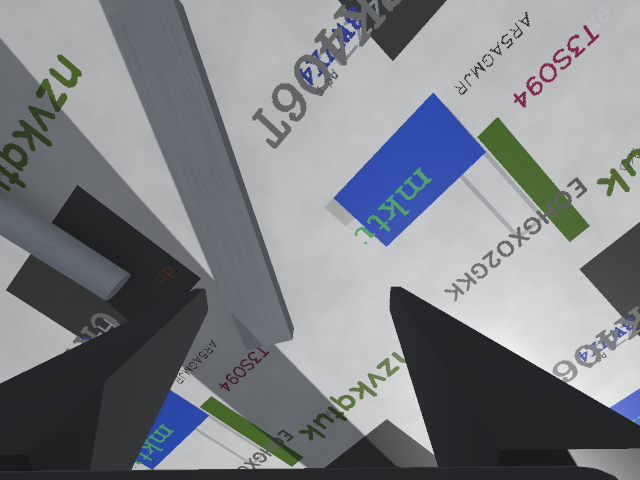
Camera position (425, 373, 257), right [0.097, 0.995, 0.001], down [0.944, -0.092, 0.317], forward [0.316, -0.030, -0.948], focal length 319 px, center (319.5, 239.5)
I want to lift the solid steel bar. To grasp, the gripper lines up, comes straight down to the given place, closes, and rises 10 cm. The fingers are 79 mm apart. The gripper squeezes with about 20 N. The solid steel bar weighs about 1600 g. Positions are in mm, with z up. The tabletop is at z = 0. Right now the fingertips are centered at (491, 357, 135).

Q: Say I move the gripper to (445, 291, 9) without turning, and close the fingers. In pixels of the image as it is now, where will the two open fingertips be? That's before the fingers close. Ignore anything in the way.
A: (163, 172) and (266, 171)

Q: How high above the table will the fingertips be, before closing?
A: 9 mm

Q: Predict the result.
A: It swings in the fingers, since they grip too far from its center of mass.

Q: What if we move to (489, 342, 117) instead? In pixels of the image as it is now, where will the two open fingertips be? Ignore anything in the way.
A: (186, 280) and (349, 278)

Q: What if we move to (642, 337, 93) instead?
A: (242, 461) and (354, 459)
